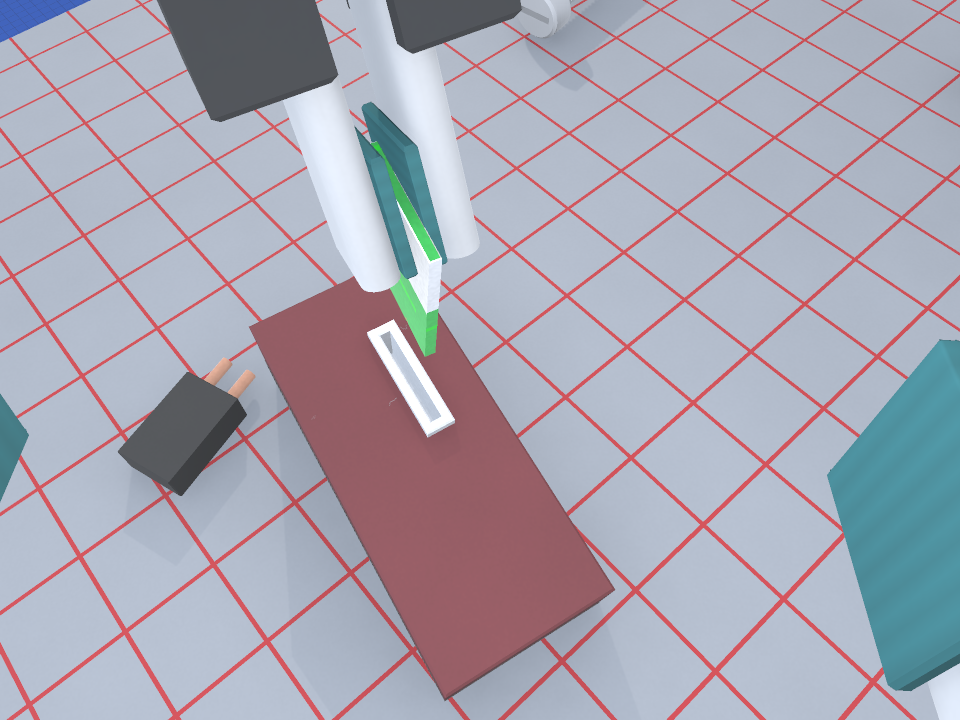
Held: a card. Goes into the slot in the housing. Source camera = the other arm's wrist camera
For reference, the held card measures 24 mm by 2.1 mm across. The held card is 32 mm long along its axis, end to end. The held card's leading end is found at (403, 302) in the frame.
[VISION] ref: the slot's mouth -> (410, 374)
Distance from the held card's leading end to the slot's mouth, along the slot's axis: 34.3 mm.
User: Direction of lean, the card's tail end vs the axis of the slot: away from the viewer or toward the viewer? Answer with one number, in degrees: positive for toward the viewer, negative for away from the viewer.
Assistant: -1
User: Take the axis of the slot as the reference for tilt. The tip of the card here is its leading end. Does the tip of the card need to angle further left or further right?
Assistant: Further right
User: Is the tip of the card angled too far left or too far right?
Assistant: Too far left
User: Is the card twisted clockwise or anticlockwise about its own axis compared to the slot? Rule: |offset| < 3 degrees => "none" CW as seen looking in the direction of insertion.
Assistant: Clockwise
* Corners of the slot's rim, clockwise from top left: (379, 334), (389, 330), (441, 415), (431, 421)
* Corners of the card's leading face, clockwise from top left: (372, 255), (382, 251), (435, 353), (424, 357)
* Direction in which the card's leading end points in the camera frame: [-0.08, 0.44, 0.90]
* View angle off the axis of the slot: 23 degrees
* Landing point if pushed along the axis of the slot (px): (409, 374)
